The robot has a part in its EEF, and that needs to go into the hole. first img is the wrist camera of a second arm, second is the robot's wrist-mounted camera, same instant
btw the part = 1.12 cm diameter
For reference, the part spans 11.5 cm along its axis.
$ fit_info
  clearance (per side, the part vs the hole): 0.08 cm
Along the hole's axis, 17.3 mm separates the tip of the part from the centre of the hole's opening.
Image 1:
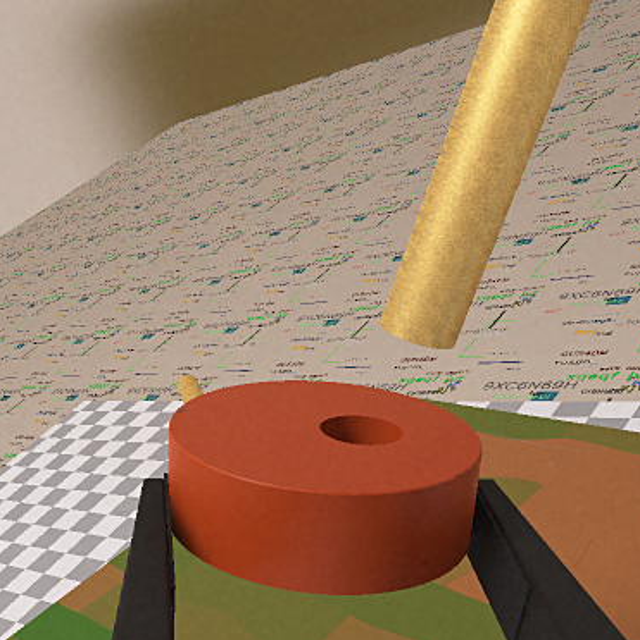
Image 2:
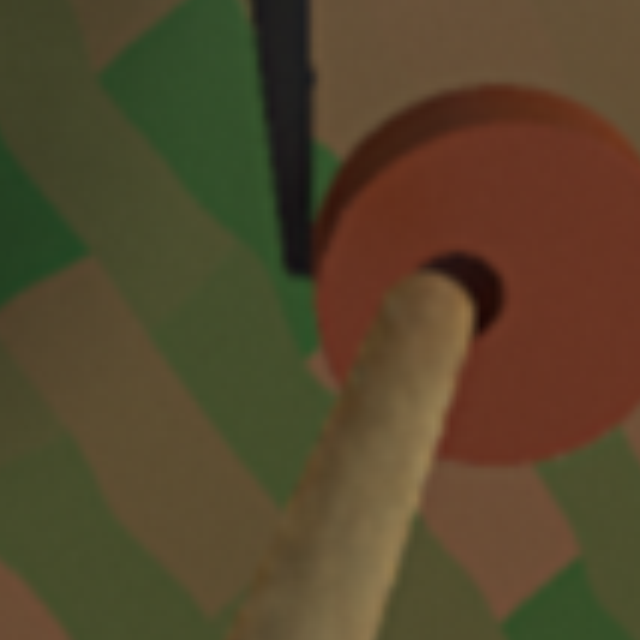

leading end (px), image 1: (416, 333)
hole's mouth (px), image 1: (361, 429)
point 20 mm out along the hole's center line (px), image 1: (372, 307)
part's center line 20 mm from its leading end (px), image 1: (466, 202)
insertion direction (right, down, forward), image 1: [0.01, 0.94, 0.35]
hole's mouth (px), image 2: (455, 297)
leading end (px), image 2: (426, 317)
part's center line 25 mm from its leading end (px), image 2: (395, 396)
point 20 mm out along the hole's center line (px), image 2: (473, 365)
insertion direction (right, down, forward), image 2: [-0.01, -0.38, 0.92]
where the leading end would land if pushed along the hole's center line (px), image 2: (414, 260)
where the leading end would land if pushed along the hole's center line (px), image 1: (404, 442)
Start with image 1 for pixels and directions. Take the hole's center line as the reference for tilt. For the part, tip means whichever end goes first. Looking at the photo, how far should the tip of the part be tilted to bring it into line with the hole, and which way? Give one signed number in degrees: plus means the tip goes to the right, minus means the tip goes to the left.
14°
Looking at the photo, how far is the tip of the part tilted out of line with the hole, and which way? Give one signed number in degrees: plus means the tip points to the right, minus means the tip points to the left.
-14°
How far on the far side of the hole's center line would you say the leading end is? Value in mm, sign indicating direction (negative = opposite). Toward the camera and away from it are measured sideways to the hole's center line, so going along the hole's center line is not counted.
-3
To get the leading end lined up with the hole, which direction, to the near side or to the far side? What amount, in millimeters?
3 mm to the far side
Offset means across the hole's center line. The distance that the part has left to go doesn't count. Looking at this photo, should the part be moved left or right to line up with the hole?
It should be moved left.
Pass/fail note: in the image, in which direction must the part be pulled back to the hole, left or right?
Left
